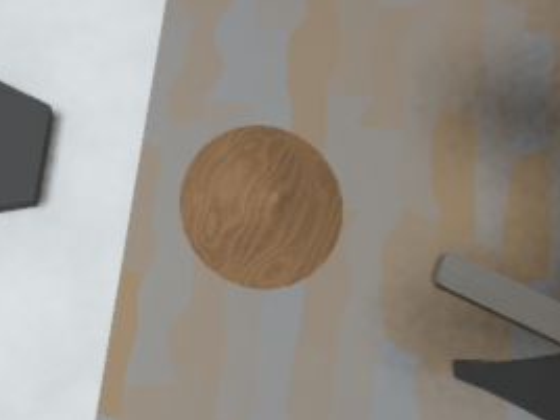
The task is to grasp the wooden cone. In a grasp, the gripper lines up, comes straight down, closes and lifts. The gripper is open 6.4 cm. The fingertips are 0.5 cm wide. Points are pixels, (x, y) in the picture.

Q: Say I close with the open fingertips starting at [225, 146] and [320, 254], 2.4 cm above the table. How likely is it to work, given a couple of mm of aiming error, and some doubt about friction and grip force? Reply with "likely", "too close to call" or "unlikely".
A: unlikely
